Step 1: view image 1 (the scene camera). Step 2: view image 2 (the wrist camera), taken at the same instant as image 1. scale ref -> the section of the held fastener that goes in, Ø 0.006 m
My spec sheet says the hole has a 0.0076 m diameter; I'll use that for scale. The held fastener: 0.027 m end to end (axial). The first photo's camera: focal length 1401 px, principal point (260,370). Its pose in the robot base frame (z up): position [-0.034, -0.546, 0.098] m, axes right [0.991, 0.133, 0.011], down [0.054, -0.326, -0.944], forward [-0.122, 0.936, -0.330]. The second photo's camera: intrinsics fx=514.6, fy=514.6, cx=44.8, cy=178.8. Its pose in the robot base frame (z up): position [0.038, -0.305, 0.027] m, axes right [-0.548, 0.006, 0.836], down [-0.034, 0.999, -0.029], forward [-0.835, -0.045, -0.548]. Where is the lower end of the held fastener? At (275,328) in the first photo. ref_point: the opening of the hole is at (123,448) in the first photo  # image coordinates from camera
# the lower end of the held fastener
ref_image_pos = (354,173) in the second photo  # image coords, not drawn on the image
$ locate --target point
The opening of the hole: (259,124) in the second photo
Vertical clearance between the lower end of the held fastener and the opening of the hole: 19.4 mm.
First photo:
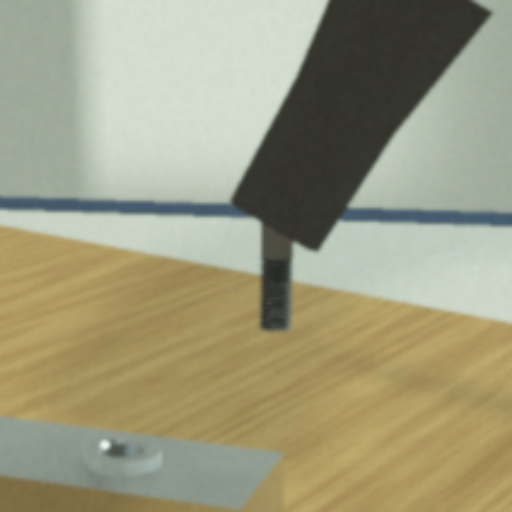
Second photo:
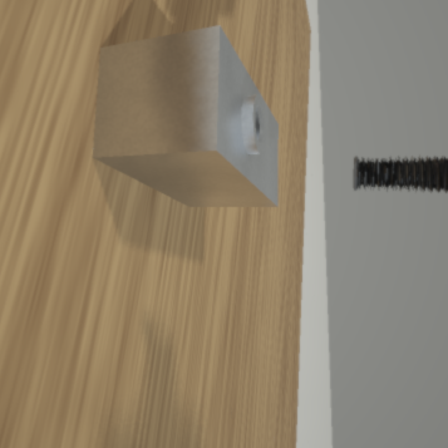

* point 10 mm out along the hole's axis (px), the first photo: (122,394)
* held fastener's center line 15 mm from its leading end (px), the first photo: (276,245)
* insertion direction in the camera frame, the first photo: [-0.01, 0.94, 0.33]
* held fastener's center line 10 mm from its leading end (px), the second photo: (428,174)
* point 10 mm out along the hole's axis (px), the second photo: (307,120)
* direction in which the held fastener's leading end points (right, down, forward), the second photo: [-0.84, -0.02, 0.55]
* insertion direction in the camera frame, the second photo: [-0.84, 0.03, 0.55]
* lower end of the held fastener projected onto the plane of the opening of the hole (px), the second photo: (234,177)
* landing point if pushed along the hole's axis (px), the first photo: (273,429)
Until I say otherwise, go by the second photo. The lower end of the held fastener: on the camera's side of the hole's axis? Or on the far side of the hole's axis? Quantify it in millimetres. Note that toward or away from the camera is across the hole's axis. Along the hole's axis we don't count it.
camera's side, 26.3 mm
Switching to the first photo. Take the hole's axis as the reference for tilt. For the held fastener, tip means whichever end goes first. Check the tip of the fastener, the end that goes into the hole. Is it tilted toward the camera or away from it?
Toward the camera
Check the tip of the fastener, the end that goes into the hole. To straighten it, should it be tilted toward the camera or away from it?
Away from it
